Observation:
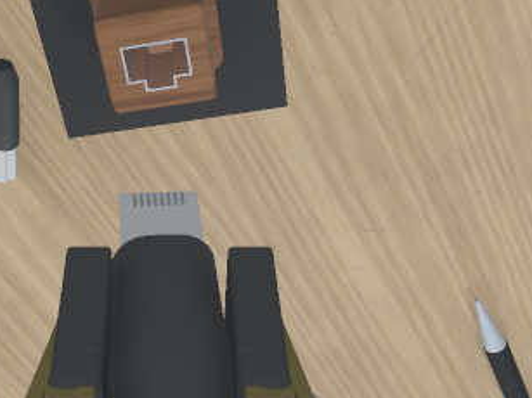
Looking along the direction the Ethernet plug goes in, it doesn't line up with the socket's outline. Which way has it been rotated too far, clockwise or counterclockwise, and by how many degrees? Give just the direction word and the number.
clockwise 10
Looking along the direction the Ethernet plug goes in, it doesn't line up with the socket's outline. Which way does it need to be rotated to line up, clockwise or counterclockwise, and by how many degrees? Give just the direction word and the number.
counterclockwise 10
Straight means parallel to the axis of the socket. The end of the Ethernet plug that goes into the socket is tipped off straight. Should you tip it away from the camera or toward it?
toward
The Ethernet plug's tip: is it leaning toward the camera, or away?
away
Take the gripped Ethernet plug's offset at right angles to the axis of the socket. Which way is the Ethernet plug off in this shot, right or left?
It's off to the right.
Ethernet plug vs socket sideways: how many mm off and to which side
0.8 mm, right
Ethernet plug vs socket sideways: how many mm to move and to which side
0.8 mm, left
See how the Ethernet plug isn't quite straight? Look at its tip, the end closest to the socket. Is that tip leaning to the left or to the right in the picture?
Left
